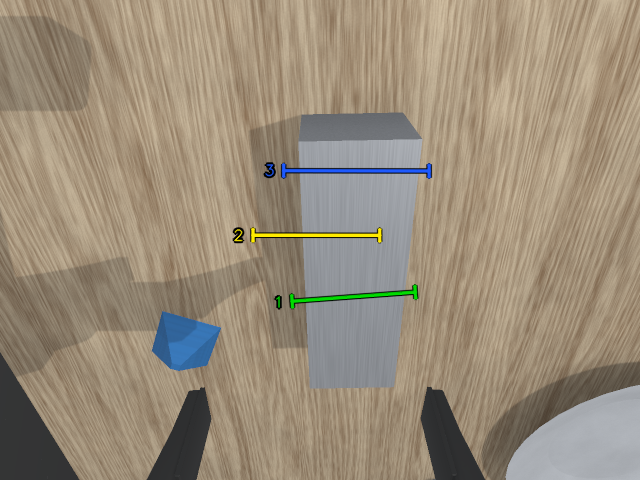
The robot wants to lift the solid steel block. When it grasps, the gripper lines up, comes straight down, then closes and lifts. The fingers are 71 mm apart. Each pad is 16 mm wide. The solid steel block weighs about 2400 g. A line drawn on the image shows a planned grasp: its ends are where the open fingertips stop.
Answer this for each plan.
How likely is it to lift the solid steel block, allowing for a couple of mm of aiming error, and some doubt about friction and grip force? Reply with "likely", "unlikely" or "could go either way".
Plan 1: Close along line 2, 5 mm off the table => unlikely
